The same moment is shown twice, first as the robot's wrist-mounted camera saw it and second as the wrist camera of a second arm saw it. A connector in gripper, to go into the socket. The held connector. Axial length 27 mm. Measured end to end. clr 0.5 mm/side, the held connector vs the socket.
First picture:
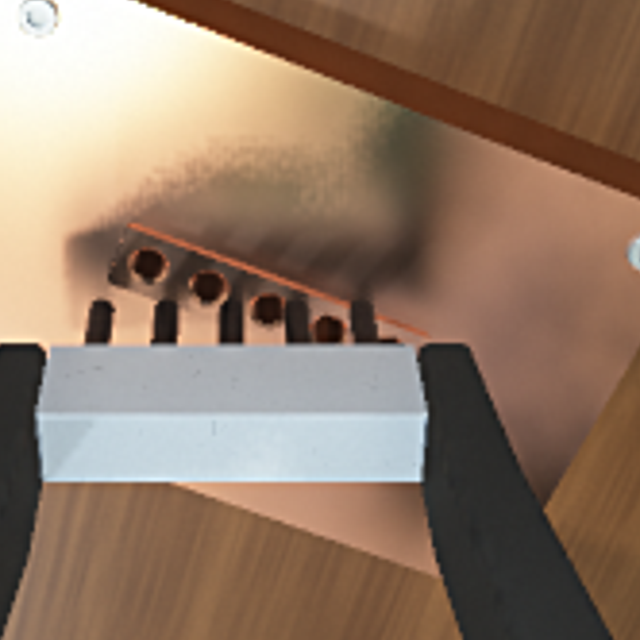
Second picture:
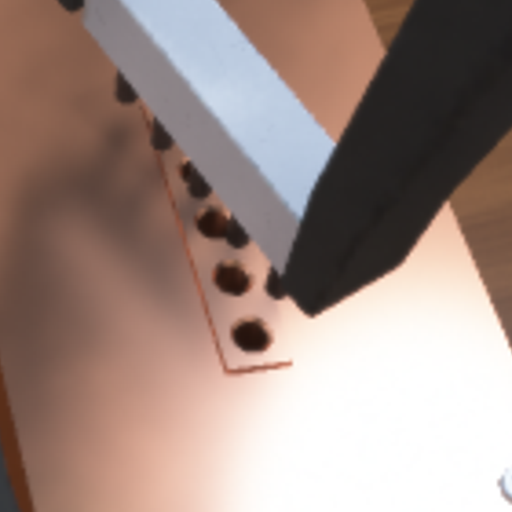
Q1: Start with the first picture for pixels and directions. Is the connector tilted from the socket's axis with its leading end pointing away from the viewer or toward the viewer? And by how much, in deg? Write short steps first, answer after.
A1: If it were straight, the connector would be seen about 27° from end-on
It's seen about 33° from end-on
Its back end leans 33 - 27 = 6° away from the viewer, so its leading end points toward the viewer
Answer: Toward, 6°

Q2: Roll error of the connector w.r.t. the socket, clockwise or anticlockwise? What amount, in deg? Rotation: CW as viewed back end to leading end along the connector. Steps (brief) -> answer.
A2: Across its leading end, its midline runs from (90, 309) to (373, 309)
Matched to the socket, that would run from (96, 266) to (361, 350)
So it's rolled about 21° anticlockwise
Answer: Anticlockwise, 21°

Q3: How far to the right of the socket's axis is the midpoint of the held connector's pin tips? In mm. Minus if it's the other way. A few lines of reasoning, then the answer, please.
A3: Leading end at (231, 309), socket at (268, 310)
Gap along the axis ≈ 1.3 mm
Pushed straight in, it lands at (232, 304)
Its miss has a component of 36.9 px to the left
Scale that way ≈ 8.04 px/mm
Offset = 36.9 / 8.04 = 4.6 mm
Answer: -4.6
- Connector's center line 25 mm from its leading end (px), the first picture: (231, 437)
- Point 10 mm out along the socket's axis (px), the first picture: (265, 349)
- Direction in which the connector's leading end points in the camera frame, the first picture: [0.00, -0.51, 0.86]
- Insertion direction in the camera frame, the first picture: [0.06, -0.41, 0.91]
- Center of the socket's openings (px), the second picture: (215, 222)
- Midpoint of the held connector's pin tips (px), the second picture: (199, 187)
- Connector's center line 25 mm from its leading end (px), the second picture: (222, 79)
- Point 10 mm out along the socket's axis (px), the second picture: (229, 175)
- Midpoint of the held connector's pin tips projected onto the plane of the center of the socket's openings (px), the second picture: (197, 194)
